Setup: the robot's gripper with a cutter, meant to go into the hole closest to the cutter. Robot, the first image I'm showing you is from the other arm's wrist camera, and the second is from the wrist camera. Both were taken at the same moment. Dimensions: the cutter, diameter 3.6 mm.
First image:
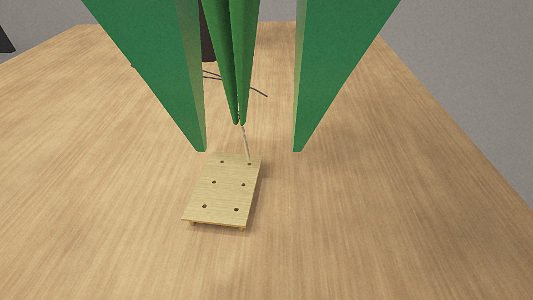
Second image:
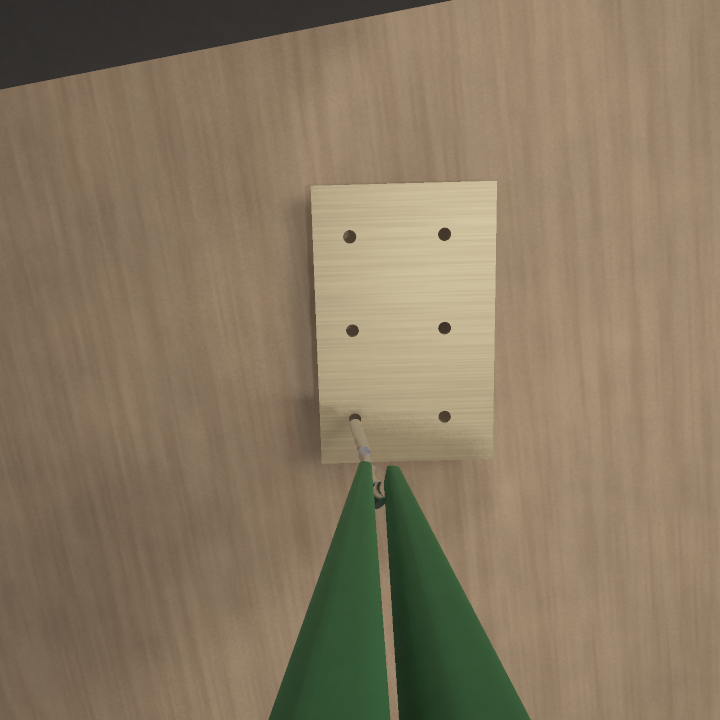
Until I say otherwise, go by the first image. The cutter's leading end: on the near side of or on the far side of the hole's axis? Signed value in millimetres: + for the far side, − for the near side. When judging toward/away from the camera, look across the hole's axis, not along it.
0

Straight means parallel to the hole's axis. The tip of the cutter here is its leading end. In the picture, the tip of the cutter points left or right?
right

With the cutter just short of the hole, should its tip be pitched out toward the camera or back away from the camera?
Back away from the camera

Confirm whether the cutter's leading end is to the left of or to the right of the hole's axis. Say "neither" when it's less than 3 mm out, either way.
neither
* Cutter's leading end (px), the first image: (248, 160)
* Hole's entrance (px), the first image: (249, 164)
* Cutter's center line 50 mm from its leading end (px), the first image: (240, 117)
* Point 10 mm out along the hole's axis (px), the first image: (248, 156)
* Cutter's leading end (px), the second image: (355, 424)
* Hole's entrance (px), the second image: (354, 419)
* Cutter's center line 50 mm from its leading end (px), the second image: (376, 491)
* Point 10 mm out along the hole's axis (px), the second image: (355, 429)
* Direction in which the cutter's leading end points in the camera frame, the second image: [-0.10, -0.21, 0.97]
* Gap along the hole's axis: 5 mm
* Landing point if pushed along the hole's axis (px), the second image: (355, 419)
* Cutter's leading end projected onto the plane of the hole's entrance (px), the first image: (249, 164)
